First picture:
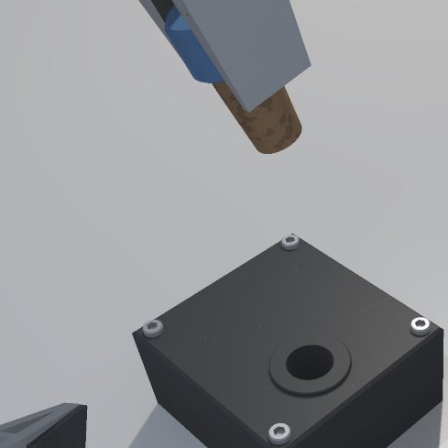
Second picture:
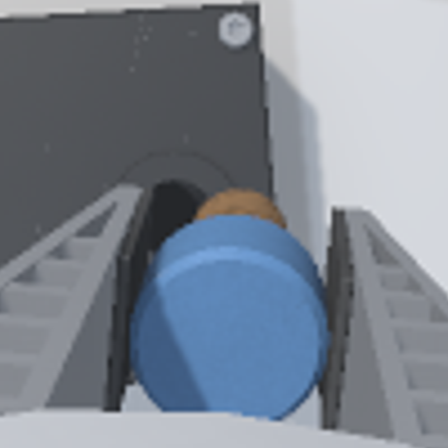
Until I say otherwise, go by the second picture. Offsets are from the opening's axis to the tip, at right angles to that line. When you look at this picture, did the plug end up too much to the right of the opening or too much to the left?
right
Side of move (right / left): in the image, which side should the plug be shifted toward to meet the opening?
Left
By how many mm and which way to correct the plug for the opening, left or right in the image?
2.6 mm left
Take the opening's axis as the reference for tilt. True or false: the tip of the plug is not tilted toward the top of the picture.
False
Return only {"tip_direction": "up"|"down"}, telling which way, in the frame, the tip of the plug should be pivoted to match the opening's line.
{"tip_direction": "down"}
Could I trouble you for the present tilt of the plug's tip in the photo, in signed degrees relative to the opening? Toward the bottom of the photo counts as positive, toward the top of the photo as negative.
-16.0°
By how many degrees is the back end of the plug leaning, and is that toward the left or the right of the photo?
8.3°, toward the left.
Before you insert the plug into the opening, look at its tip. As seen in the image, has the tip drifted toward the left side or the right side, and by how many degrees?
The right side, 8.3 degrees
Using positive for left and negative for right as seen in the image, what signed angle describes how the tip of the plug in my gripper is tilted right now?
-8.3°
